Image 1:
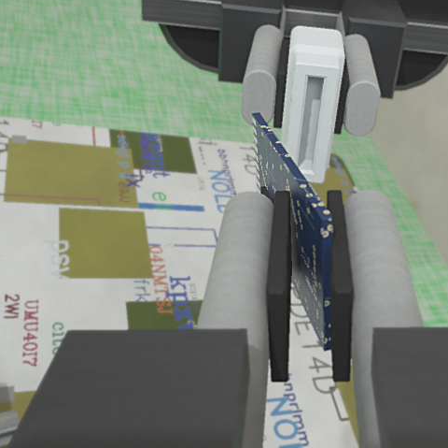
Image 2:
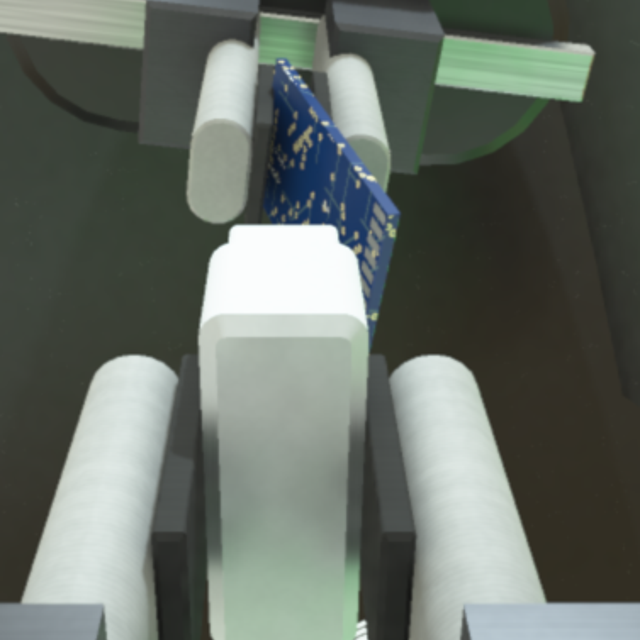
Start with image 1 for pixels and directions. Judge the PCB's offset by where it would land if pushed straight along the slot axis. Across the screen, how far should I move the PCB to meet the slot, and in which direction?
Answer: 11 mm to the right
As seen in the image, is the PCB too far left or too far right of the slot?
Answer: Too far left
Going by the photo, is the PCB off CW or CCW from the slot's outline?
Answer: It's off 7° CCW.
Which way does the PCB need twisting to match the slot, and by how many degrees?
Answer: Clockwise, 7°
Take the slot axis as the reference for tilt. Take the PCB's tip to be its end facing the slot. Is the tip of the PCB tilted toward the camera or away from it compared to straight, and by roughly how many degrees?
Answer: Away from the camera, 9°
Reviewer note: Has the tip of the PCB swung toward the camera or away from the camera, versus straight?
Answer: The tip has swung 9° away from the camera.
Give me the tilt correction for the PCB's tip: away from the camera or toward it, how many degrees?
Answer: Toward the camera, 9°
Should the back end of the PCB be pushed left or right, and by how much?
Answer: Left, 16°
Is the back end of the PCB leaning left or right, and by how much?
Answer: Right, 16°
